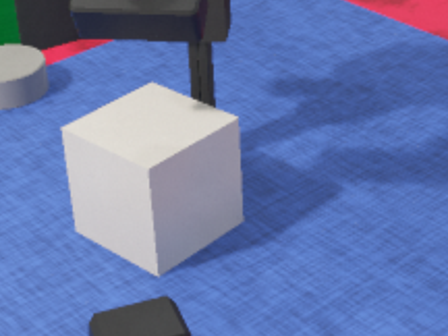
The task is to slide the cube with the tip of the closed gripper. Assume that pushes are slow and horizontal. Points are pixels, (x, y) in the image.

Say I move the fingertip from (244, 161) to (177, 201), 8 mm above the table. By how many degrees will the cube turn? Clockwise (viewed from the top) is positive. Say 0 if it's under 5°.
0
